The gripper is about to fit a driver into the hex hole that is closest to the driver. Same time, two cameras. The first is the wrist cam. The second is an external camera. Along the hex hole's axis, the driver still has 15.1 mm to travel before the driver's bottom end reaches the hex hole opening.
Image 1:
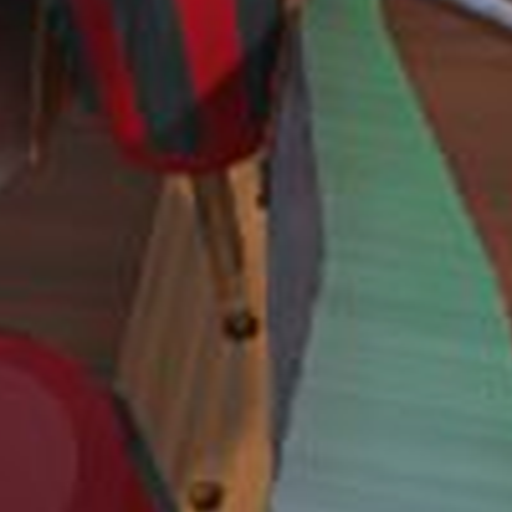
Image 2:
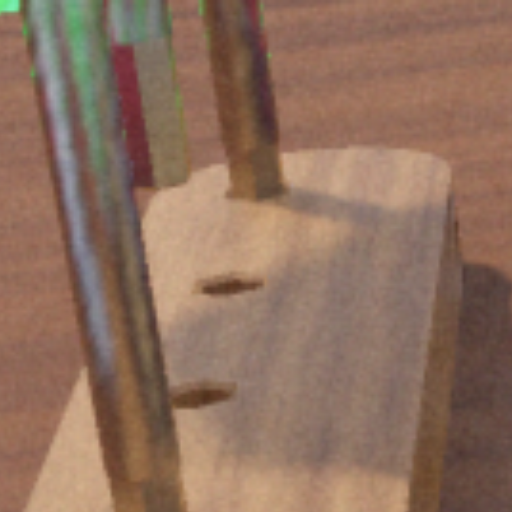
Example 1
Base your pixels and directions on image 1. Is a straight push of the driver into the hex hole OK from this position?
Yes. It's lined up and straight, so slide it straight in.
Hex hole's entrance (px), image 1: x=240, y=324
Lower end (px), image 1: x=233, y=287
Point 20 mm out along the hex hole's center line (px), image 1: x=230, y=274
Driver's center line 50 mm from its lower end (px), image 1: x=198, y=122
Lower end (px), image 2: x=160, y=182
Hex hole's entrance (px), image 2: x=195, y=394
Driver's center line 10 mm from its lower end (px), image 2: x=136, y=34
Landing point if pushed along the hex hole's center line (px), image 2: x=195, y=394
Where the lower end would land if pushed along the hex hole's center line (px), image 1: x=240, y=324
